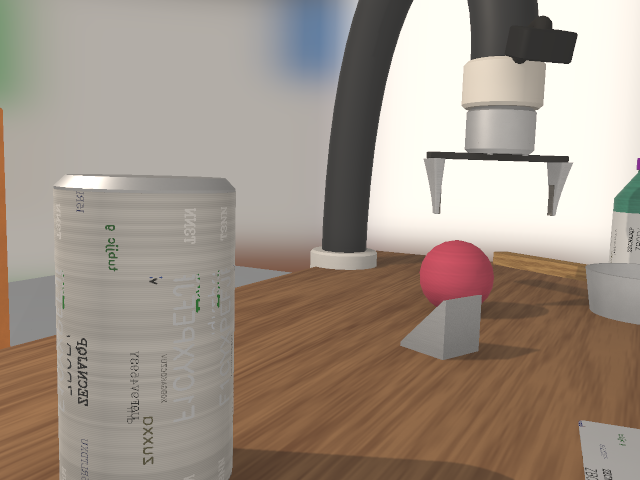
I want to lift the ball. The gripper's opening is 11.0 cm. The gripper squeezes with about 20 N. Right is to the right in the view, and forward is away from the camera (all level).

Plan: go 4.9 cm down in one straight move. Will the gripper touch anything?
Yes
